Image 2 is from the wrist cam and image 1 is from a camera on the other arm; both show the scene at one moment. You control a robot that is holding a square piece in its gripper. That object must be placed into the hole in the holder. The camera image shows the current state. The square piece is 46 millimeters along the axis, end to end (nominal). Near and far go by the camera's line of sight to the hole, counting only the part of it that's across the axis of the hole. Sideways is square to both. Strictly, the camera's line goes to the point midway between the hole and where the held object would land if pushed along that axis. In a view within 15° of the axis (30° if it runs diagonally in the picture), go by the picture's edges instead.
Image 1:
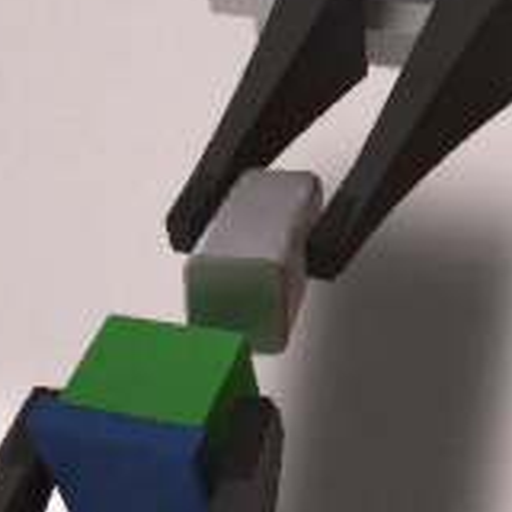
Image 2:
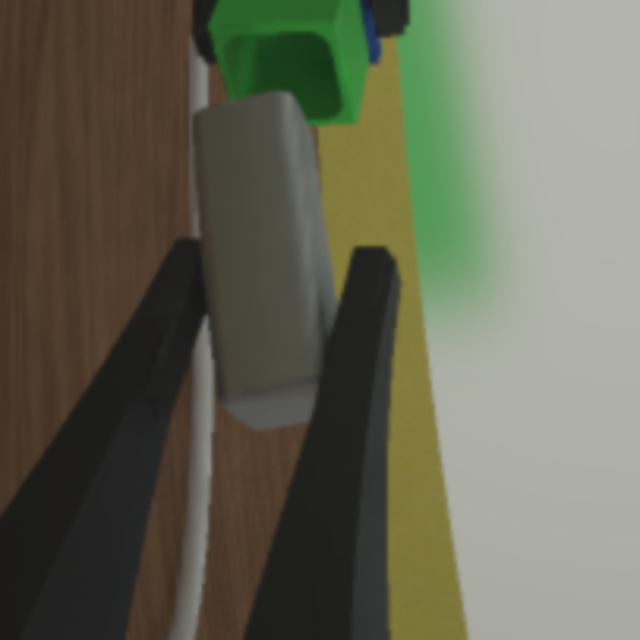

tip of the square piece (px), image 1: (234,308)
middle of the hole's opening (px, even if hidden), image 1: (192,375)
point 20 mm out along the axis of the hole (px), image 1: (238,285)
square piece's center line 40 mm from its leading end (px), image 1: (276,219)
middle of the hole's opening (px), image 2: (283,78)
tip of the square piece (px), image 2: (253,124)
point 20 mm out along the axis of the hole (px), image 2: (260,161)
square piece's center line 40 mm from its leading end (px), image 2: (283,369)
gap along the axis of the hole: 13.2 mm
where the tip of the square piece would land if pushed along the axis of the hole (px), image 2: (268,71)
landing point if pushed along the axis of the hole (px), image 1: (203,369)
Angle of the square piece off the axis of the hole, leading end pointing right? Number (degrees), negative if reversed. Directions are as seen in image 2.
-18
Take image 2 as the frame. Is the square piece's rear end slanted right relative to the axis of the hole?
yes
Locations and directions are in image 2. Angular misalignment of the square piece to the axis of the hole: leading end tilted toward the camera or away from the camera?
toward
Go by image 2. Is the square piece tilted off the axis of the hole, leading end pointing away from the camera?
no
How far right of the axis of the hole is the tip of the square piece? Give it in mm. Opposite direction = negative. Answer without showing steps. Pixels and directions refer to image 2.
-2.6
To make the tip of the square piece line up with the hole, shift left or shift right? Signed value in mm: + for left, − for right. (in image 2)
-2.6
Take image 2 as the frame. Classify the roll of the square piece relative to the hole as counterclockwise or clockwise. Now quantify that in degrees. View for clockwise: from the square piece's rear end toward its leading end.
counterclockwise, 3 degrees
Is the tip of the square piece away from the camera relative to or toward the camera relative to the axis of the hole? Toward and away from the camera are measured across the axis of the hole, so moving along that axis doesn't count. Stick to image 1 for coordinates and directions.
toward
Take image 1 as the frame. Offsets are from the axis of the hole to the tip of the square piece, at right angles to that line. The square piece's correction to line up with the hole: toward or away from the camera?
Away
